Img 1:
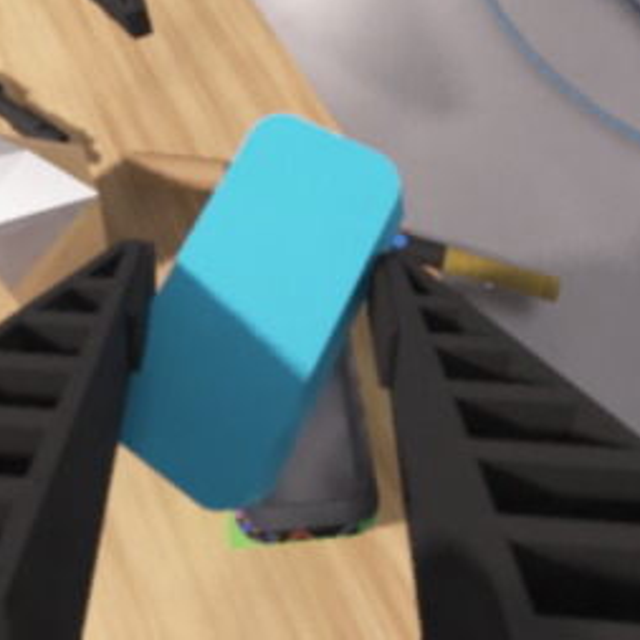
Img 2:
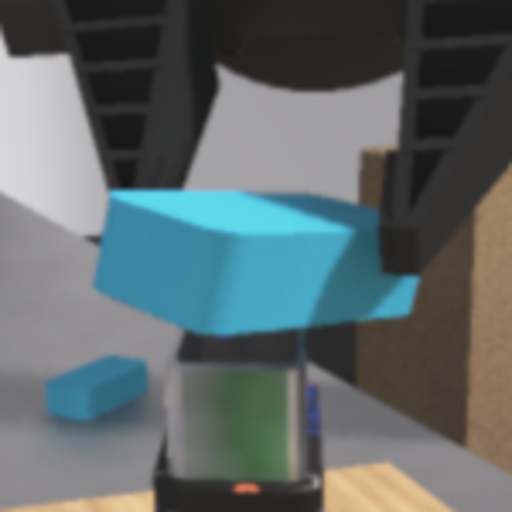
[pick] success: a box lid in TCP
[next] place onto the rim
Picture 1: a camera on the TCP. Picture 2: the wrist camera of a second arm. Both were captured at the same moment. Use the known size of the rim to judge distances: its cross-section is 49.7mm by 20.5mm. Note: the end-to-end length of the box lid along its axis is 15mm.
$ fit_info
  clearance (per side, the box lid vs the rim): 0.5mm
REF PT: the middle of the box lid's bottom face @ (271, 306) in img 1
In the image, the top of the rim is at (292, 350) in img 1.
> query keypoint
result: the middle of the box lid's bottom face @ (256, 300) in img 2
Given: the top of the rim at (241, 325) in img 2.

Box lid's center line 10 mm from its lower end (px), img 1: (258, 295)
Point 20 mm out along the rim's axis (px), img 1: (297, 327)
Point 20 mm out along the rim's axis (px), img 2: (239, 206)
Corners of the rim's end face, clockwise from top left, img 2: (191, 291), (304, 289), (307, 370), (162, 369)
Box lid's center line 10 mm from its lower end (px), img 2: (270, 239)
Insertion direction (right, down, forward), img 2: [0.08, 0.96, 0.26]
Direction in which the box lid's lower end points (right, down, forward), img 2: [-0.14, 0.94, 0.30]
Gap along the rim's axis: 5.8 mm
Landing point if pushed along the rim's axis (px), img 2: (257, 335)
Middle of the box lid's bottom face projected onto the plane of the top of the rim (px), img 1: (271, 314)
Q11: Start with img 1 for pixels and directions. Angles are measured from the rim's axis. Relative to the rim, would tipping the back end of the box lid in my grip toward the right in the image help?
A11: Yes
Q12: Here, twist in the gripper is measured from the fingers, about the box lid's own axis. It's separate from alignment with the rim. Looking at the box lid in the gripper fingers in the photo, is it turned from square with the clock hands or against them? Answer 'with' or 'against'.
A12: with
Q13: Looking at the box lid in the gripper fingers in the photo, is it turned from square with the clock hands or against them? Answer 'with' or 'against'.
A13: with
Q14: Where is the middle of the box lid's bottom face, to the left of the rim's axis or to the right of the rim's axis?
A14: Left
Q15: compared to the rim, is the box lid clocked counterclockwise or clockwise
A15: clockwise
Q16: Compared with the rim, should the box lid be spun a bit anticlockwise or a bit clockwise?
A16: anticlockwise
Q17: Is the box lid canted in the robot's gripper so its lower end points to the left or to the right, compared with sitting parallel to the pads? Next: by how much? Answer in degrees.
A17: 13° right
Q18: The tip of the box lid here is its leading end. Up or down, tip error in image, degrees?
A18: Up 2°
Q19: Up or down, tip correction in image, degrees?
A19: Down 2°
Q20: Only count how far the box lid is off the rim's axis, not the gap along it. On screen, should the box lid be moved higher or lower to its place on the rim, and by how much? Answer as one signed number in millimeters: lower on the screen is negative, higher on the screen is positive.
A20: -5.9 mm
